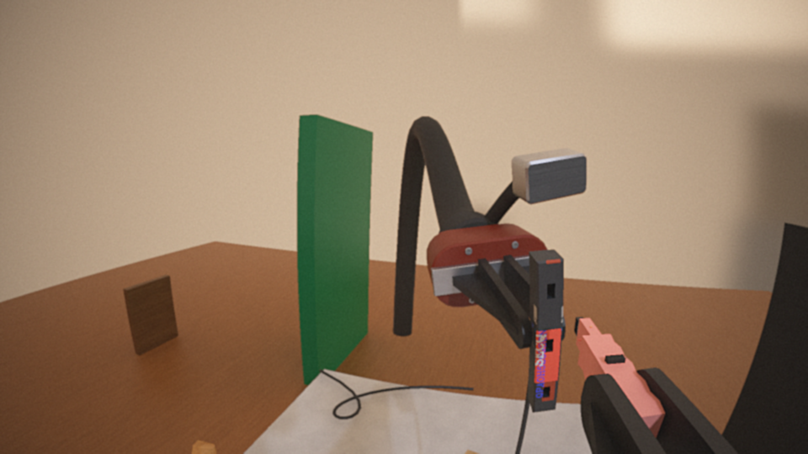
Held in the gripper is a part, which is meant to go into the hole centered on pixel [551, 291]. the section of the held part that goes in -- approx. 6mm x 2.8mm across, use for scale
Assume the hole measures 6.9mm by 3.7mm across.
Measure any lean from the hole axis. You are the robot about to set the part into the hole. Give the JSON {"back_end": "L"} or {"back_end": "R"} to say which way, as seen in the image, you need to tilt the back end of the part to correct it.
{"back_end": "R"}
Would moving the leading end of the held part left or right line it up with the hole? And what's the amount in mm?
7.3 mm left
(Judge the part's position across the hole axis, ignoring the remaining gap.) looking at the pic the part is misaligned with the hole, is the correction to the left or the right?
to the left
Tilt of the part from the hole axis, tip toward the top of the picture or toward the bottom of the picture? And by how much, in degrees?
2° down
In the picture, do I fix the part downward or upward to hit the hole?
Fix it upward in the picture.
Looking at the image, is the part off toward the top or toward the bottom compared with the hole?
It's off toward the bottom of the image.
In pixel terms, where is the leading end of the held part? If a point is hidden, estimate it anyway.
(578, 323)
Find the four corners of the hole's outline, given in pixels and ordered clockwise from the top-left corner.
(547, 284), (555, 283), (555, 298), (546, 299)
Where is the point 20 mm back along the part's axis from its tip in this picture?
(593, 348)
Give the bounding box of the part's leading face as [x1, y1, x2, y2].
[573, 316, 582, 330]
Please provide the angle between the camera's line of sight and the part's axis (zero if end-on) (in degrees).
30
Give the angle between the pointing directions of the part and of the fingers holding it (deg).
3
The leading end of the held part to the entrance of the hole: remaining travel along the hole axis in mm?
18.3 mm
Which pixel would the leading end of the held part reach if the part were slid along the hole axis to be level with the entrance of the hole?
(565, 305)
